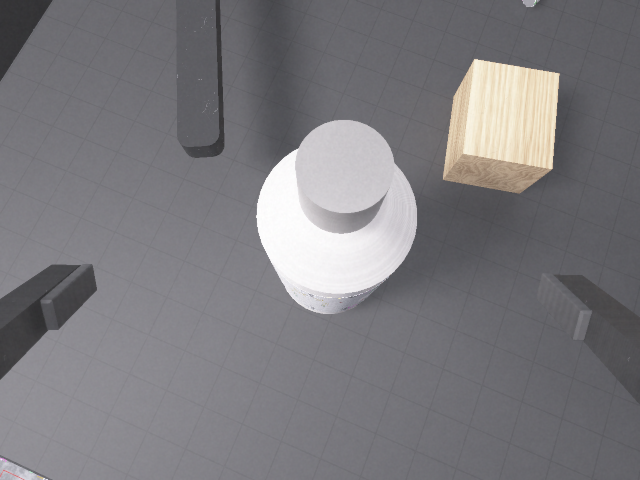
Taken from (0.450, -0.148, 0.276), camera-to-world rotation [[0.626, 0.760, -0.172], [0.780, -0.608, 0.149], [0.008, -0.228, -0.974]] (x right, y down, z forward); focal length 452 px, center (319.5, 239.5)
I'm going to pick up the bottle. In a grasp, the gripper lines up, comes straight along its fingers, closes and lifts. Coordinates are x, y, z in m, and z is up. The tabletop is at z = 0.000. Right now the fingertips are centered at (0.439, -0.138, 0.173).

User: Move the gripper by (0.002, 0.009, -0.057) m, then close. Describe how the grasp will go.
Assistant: The fingers miss it, and close on air.

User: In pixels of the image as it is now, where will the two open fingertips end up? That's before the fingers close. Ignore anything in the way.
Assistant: (195, 288) and (483, 294)

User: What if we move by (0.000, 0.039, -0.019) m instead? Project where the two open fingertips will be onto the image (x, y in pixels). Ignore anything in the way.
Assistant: (245, 201) and (603, 208)

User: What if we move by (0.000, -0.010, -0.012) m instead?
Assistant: (84, 308) and (486, 316)

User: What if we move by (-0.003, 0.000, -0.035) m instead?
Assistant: (145, 286) and (477, 293)
